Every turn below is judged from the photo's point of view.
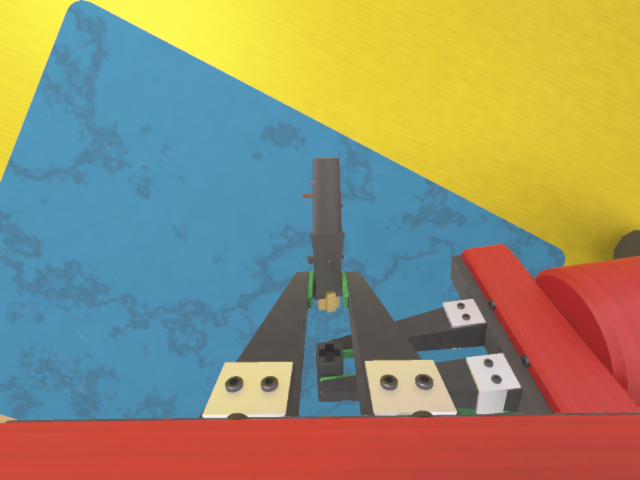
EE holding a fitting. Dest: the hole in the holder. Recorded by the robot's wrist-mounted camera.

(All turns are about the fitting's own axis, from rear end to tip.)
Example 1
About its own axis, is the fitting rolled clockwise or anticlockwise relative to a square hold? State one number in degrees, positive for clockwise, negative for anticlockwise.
-17
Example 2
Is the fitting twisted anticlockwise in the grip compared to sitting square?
Yes
